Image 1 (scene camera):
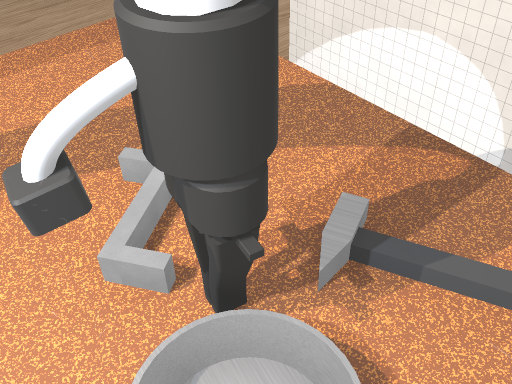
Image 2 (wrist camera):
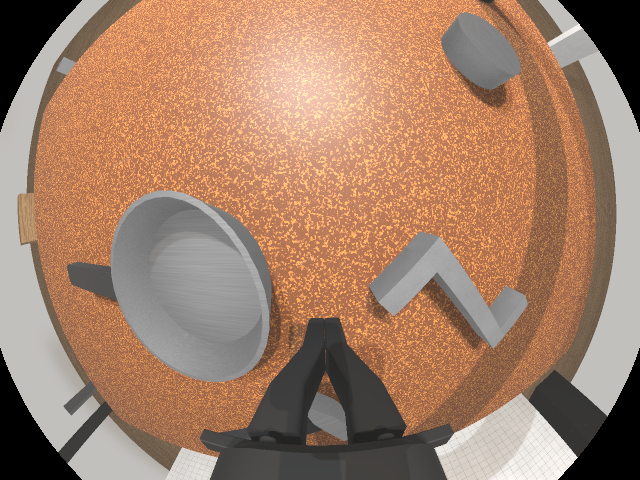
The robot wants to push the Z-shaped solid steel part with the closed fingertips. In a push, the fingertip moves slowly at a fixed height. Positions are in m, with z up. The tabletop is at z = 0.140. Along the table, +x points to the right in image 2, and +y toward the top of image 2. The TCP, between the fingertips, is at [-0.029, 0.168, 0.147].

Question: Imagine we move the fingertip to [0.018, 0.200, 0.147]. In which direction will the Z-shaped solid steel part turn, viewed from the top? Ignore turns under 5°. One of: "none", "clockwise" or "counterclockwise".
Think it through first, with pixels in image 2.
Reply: The push goes from [324, 331] to [398, 284].
In image 2, it goes mostly right.
The center of mass is at [465, 298]. Projected to the push's height, it's at [461, 295].
The push's line passes above the center of mass.
Pushing right, above the center of mass, turns it clockwise.
Answer: clockwise

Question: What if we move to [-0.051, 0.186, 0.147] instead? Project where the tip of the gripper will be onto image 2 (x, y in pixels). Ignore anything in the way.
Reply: [290, 306]

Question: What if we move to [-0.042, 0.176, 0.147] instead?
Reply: [304, 321]

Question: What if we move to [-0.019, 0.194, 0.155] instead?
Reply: [342, 302]

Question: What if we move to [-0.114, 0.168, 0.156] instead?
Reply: [201, 328]
